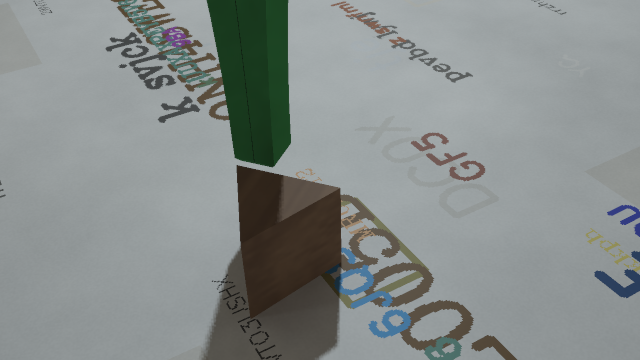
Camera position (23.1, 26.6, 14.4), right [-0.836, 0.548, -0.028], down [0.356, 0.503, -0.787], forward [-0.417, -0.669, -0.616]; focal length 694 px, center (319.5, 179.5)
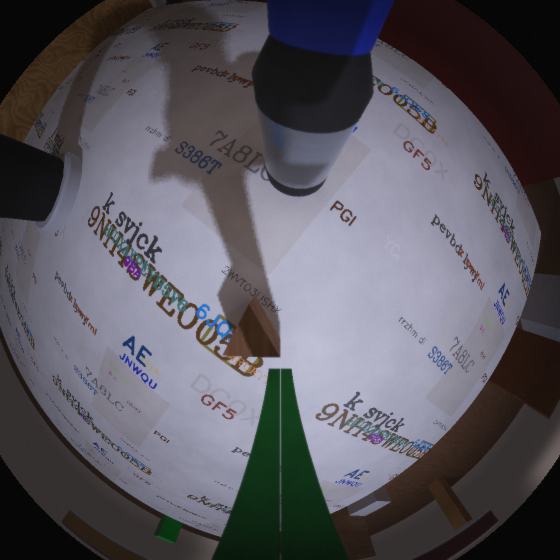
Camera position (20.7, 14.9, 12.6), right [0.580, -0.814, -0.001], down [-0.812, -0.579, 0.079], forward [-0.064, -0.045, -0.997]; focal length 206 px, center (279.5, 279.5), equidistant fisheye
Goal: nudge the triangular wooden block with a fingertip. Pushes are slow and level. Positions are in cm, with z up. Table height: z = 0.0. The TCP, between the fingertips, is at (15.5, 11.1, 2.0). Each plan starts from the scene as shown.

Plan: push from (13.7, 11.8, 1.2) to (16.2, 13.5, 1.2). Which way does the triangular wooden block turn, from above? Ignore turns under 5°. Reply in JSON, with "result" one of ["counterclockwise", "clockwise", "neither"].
{"result": "neither"}

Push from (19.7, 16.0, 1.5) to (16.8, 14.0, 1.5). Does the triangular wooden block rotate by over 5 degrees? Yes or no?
No

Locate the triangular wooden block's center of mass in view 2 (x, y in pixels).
(253, 331)

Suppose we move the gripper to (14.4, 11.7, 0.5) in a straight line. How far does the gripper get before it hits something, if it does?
All the way

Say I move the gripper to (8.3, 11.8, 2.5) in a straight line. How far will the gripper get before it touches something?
All the way

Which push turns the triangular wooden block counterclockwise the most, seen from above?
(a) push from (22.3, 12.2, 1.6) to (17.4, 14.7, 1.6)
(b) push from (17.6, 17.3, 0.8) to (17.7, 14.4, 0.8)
(a)

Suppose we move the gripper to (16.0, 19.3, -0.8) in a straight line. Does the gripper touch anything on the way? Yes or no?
Yes

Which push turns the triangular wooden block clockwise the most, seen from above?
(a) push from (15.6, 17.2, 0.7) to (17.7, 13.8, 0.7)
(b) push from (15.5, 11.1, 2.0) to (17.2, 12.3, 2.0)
(a)

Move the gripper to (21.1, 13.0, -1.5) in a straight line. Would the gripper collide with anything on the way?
Yes.

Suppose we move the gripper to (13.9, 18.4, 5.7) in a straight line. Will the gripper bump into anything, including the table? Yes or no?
No
